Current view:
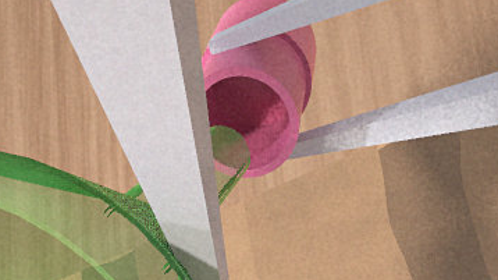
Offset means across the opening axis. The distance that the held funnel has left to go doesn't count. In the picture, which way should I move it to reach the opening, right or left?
right
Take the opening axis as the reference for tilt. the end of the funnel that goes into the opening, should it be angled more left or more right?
left
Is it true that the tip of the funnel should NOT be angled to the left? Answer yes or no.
no
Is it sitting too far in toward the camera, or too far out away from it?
Too far in toward the camera
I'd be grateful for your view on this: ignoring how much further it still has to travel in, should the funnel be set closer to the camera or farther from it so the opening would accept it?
farther
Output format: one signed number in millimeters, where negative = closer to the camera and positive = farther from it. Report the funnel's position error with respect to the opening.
-4.7
